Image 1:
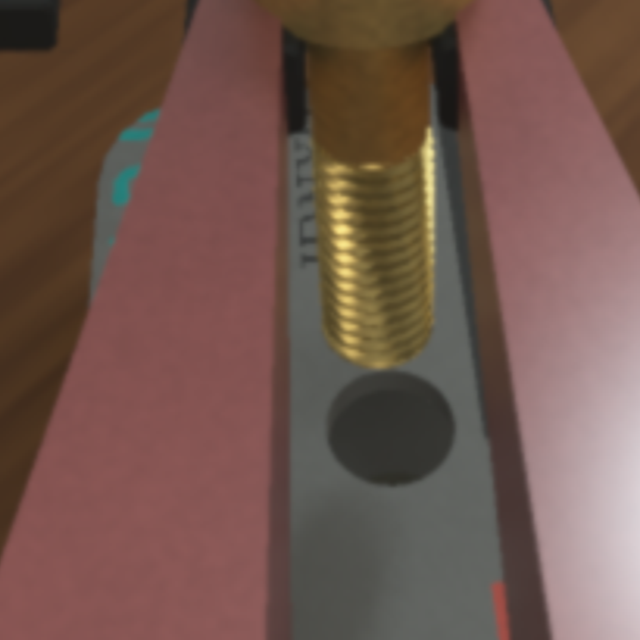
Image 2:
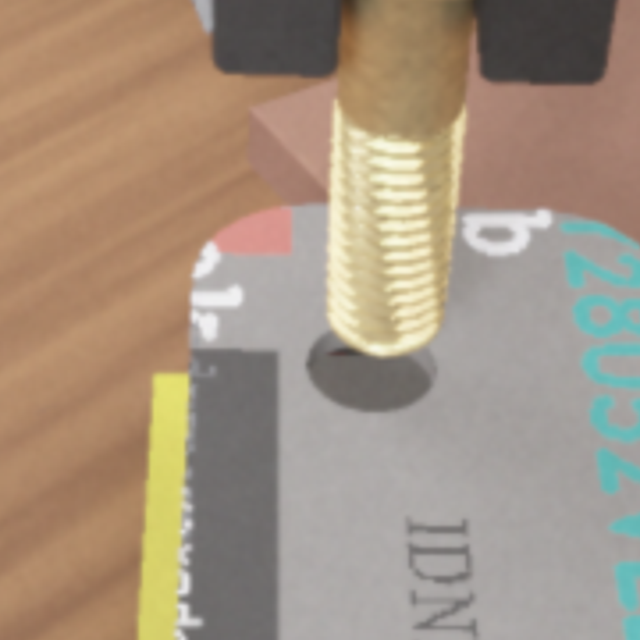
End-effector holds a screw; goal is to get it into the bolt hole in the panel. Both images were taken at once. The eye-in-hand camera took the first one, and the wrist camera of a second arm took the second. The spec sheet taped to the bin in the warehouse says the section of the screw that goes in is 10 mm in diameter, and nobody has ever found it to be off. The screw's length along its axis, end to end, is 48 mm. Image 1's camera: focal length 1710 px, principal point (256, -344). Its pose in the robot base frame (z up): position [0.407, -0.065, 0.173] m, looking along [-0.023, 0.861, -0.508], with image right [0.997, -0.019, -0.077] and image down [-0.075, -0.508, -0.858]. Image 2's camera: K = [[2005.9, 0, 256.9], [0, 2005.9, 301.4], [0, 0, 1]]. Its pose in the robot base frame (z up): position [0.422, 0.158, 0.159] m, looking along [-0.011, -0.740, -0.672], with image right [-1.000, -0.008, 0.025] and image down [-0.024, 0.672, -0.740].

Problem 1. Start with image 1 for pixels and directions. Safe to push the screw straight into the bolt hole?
Not yet. Swing the screw's back end 3° toward the viewer, pivoting on its tip. Move the screw 1 mm to the right and 3 mm toward the viewer. Then slide it straight in.
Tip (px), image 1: (377, 325)
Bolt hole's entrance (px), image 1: (390, 426)
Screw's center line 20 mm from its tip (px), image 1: (371, 154)
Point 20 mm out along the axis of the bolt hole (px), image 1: (381, 273)
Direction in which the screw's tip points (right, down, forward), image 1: [0.06, 0.88, 0.47]
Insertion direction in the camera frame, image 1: [0.08, 0.86, 0.51]
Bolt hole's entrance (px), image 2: (371, 366)
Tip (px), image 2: (385, 316)
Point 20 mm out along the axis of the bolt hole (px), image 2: (387, 189)
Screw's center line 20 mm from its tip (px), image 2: (398, 132)
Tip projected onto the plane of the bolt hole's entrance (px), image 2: (378, 394)
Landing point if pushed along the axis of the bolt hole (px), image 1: (381, 392)
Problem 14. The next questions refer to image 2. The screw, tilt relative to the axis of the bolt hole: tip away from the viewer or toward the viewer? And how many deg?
3° away
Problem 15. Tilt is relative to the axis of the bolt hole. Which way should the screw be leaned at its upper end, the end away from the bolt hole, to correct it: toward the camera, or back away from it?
Back away from it
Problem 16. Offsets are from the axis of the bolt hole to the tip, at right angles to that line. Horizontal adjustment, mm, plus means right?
-1 mm
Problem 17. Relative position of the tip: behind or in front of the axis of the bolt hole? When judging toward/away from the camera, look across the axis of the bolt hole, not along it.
In front
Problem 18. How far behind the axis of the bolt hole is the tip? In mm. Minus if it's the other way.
-3
